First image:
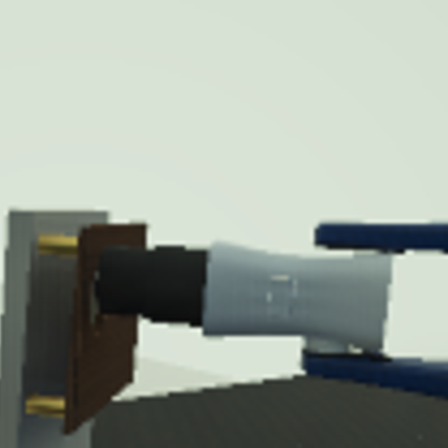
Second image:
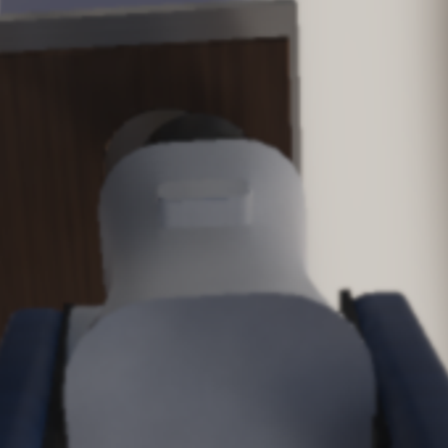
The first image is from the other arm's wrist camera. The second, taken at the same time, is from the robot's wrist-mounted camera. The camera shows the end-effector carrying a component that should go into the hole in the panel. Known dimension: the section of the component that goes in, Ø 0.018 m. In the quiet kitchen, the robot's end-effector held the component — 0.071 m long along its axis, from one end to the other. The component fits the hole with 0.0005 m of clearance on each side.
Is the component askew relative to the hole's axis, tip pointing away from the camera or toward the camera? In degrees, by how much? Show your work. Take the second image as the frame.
Tip at (197, 171)
50 mm back along its center line: (211, 324)
If it were straight, that would be at (200, 334)
The difference has a component of 10.0 px toward the camera
At about 9.0 px/mm, that's 10.0 / 9.0 = 1.1 mm
Its tail end leans asin(1.1 / 50) = 1° that way, so its tip points away from the camera
So: 1° away
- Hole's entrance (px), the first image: (99, 296)
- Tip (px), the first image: (103, 279)
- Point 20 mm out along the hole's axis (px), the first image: (175, 304)
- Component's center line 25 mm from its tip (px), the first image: (198, 287)
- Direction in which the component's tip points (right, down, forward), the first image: [-0.96, -0.11, 0.25]
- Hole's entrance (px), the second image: (166, 171)
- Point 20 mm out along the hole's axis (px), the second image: (163, 222)
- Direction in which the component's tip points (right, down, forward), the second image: [0.01, -0.27, 0.96]
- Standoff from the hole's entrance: 0.7 mm
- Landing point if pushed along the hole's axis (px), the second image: (197, 169)
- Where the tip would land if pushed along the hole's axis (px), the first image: (101, 279)
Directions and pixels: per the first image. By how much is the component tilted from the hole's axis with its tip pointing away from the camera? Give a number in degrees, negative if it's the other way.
1
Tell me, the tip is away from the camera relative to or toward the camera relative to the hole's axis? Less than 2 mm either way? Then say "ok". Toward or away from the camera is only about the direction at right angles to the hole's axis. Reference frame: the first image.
ok
